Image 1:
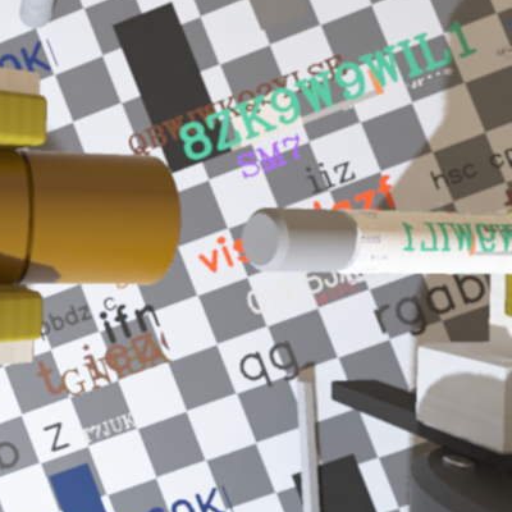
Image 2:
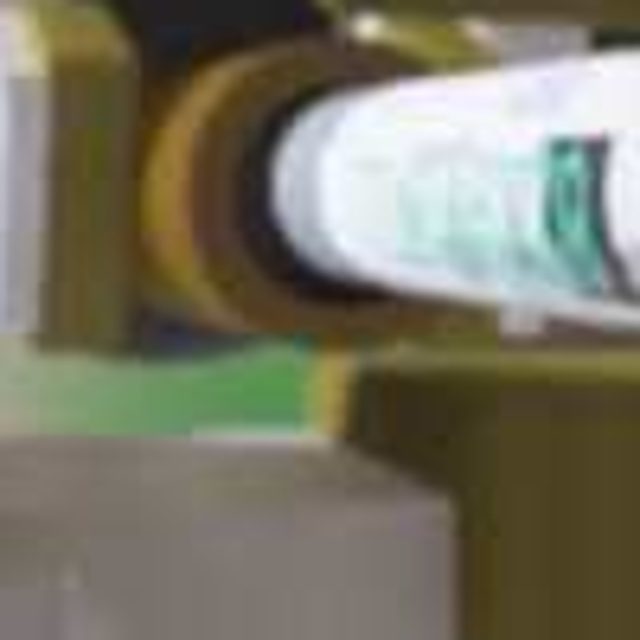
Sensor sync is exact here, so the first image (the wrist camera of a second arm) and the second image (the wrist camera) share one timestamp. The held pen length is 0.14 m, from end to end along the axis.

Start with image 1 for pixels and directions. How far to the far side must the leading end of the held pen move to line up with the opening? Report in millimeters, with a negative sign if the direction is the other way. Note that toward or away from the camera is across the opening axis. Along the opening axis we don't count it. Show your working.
Leading end at [259, 239], opening at [147, 219]
Gap along the axis ≈ 19.5 mm
Pushed straight in, it lands at [149, 237]
Its miss has a component of 1.4 px to the near side
Scale that way ≈ 3.0 px/mm
Offset = 1.4 / 3.0 = 0.5 mm
=> 0.5
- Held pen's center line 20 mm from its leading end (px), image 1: [364, 241]
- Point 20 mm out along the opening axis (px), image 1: [260, 222]
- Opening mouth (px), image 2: [346, 195]
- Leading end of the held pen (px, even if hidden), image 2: [366, 185]
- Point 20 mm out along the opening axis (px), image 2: [417, 195]
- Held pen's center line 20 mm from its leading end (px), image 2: [449, 186]
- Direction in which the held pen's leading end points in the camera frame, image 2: [-0.38, 0.02, 0.92]
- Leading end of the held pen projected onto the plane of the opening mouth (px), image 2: [302, 186]
